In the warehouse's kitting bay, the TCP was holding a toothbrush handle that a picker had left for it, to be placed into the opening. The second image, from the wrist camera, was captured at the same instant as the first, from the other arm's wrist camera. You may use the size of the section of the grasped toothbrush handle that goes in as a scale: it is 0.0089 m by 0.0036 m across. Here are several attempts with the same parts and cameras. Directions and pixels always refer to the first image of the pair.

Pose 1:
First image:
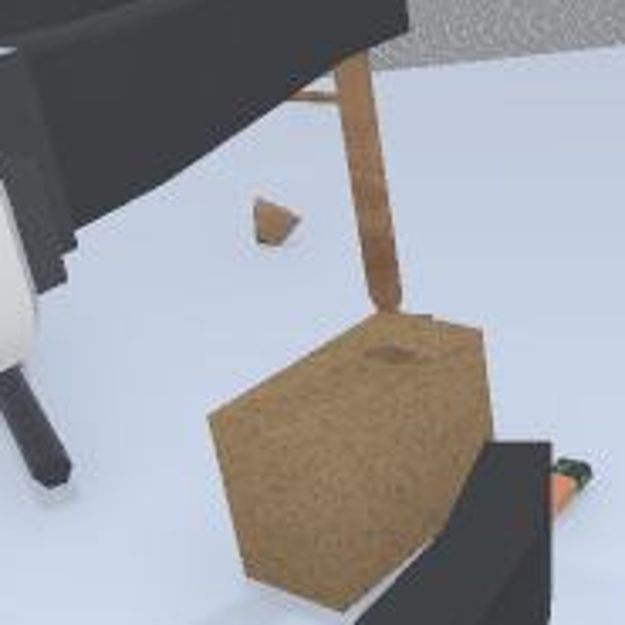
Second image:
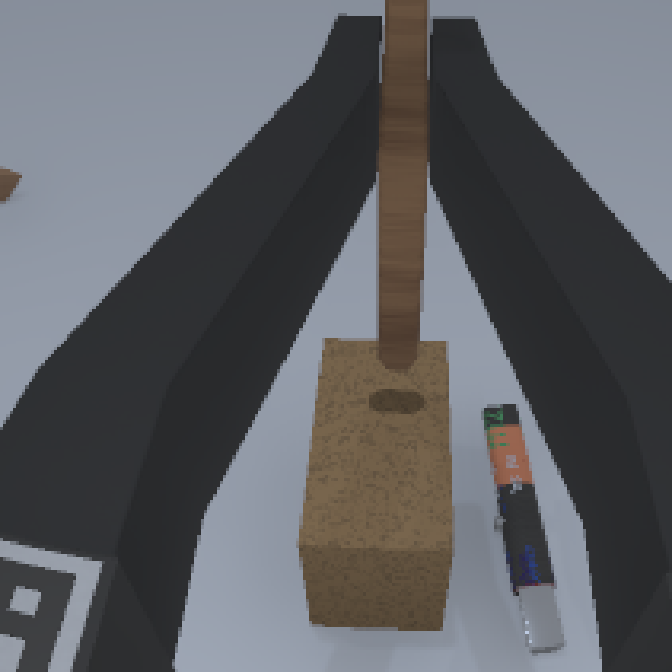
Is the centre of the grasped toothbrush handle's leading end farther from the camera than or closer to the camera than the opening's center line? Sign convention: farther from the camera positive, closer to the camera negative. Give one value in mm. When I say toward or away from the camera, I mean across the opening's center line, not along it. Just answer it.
1.1

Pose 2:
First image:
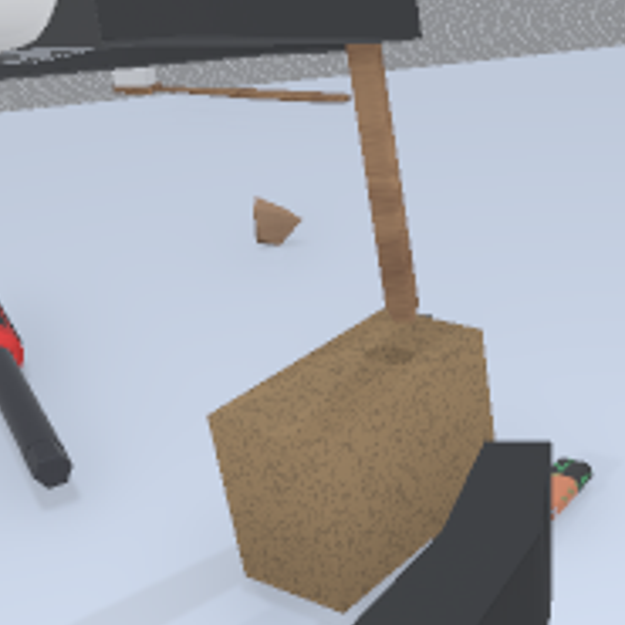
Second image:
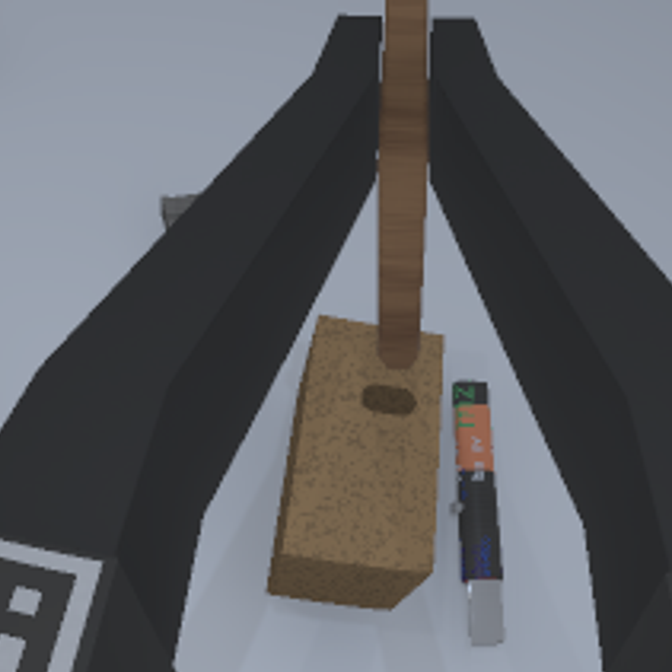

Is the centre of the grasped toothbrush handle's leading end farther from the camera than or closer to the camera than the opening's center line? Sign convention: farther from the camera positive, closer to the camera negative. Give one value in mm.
4.0

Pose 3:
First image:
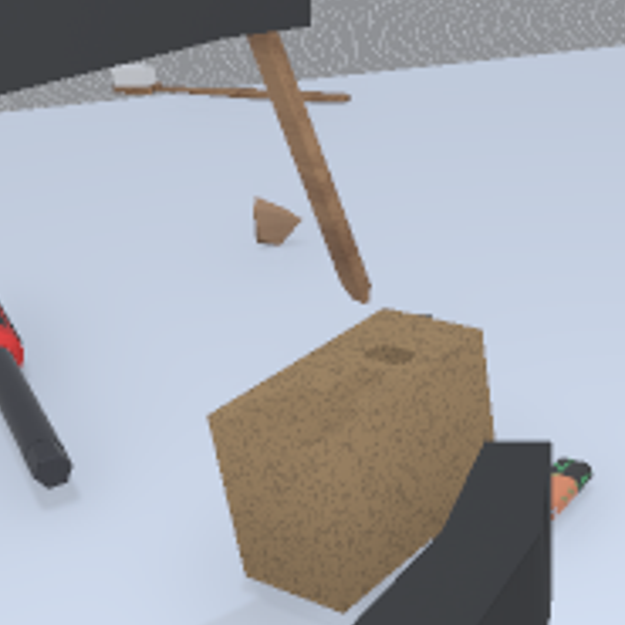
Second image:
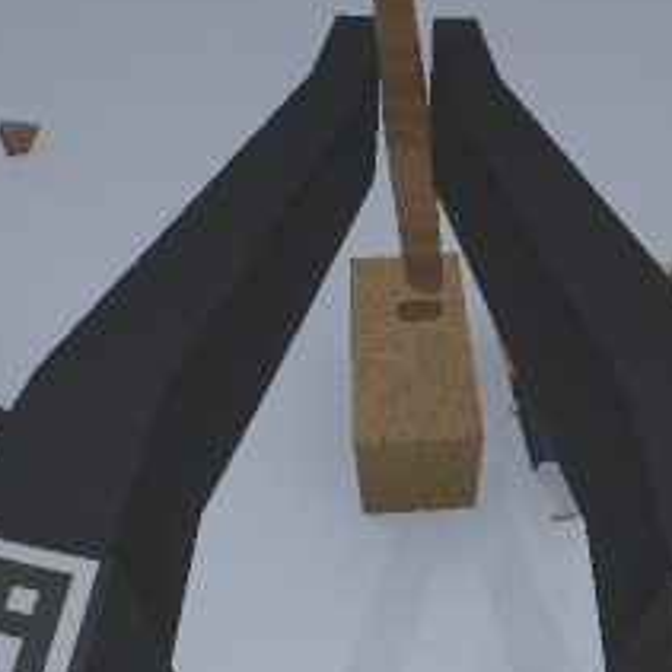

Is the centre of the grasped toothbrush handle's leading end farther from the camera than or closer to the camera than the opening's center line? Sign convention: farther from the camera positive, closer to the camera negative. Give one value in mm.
-5.6

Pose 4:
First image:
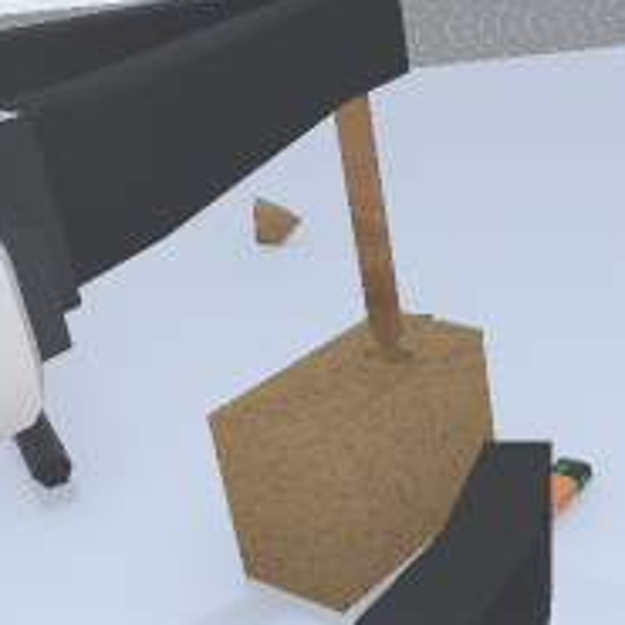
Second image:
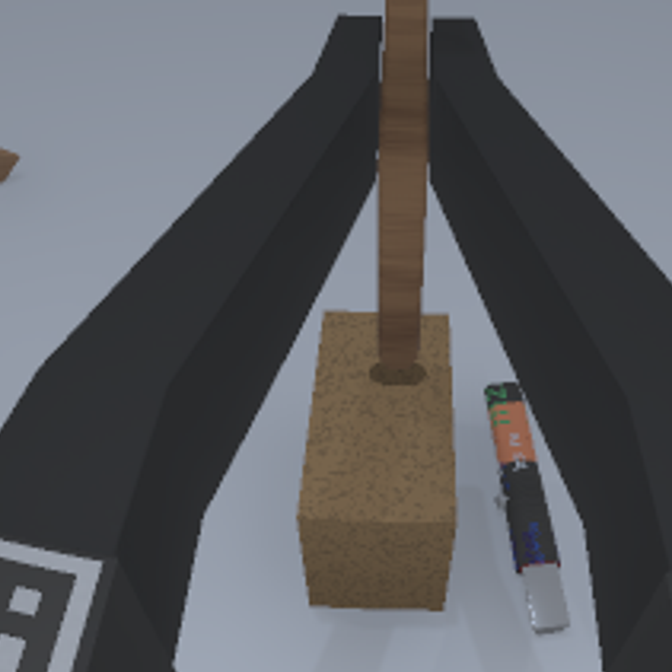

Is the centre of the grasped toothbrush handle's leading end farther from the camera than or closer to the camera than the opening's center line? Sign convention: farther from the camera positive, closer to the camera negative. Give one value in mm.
0.0

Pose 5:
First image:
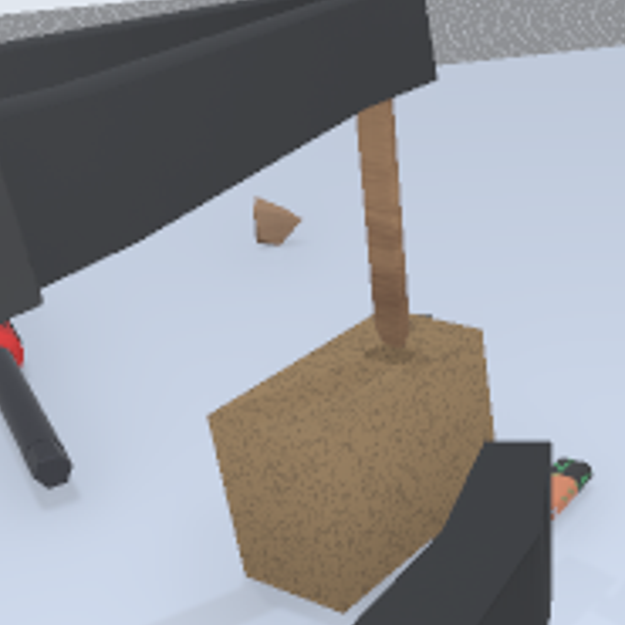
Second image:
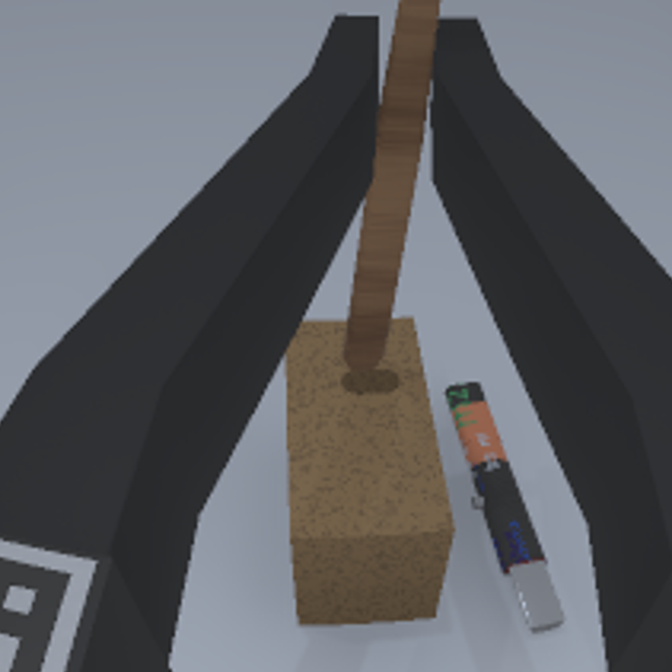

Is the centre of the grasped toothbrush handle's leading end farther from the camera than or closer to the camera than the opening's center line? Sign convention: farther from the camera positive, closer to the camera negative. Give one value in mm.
3.7

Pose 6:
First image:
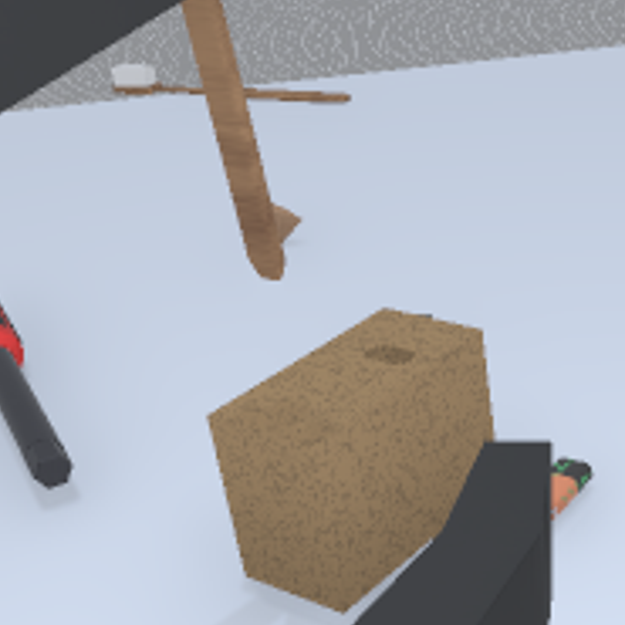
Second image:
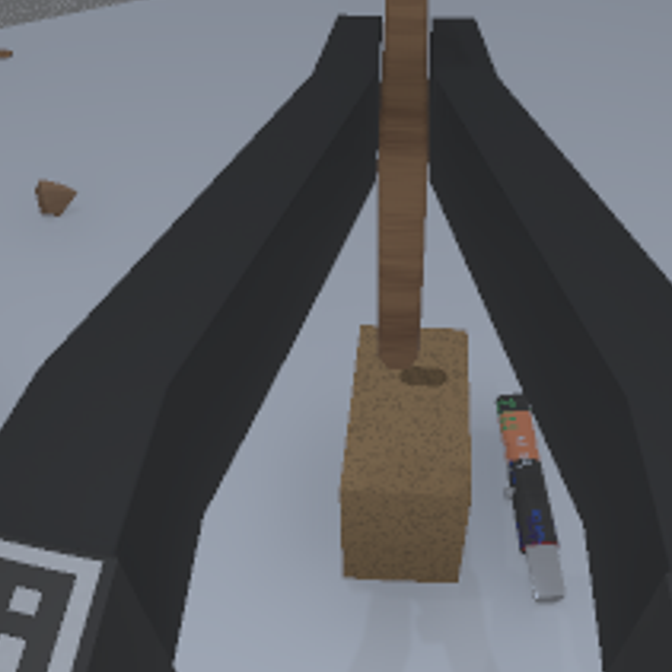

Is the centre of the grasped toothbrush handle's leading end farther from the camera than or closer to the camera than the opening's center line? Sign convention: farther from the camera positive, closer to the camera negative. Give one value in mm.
-12.4
